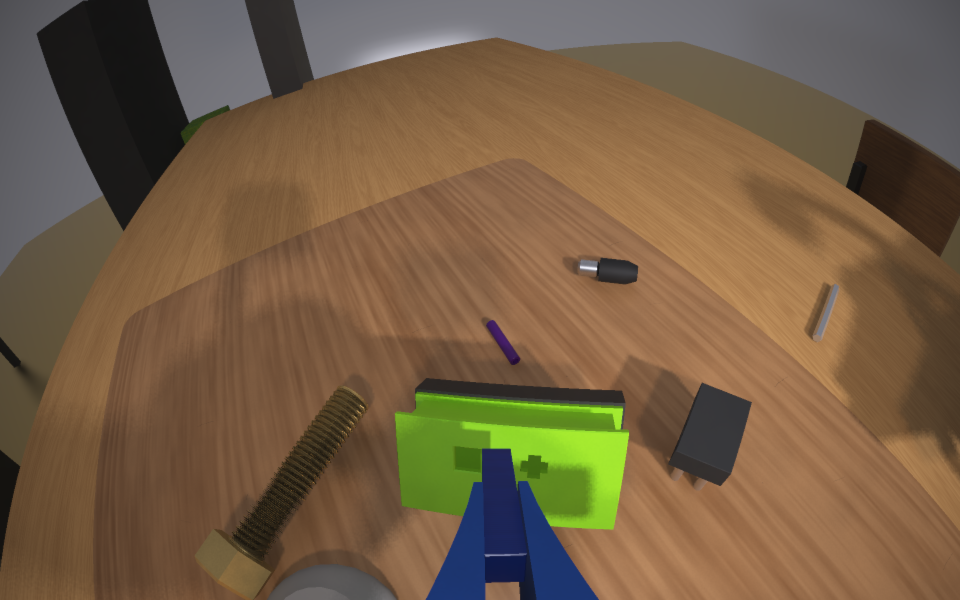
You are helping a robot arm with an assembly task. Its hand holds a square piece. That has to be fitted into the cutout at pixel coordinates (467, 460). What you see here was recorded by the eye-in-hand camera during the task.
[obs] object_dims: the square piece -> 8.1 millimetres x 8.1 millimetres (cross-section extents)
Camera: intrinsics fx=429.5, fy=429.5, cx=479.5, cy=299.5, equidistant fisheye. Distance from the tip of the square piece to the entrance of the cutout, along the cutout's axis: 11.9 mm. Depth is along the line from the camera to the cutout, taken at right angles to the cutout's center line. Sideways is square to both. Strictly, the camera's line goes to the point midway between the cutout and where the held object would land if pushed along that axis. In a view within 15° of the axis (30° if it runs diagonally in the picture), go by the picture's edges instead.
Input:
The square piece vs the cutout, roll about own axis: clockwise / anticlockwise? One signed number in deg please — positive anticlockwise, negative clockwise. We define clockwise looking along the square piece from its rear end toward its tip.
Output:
1
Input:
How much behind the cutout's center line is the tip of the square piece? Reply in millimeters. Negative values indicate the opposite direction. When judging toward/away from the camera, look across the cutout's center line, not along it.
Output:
-11.5
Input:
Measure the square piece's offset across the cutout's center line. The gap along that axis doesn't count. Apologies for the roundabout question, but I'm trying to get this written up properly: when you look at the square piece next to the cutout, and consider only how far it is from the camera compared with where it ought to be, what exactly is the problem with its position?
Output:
It's too close to the camera
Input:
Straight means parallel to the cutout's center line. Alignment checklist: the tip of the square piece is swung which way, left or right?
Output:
left
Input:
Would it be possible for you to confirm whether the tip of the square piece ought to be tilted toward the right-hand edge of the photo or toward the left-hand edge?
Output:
It ought to be tilted toward the right-hand edge.
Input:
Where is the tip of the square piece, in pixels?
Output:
(496, 460)
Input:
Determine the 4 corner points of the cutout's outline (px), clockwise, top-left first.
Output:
(454, 447), (480, 450), (480, 473), (454, 470)
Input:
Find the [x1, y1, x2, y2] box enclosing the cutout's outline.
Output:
[454, 447, 480, 473]
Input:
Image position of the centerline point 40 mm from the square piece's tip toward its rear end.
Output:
(503, 551)
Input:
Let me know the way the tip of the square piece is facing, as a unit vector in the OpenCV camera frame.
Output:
[-0.01, -0.14, 0.99]
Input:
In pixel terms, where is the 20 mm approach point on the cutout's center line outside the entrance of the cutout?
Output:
(450, 492)
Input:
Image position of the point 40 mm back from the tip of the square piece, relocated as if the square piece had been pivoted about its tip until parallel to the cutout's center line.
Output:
(460, 548)
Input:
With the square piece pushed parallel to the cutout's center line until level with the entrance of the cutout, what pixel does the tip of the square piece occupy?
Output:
(503, 442)
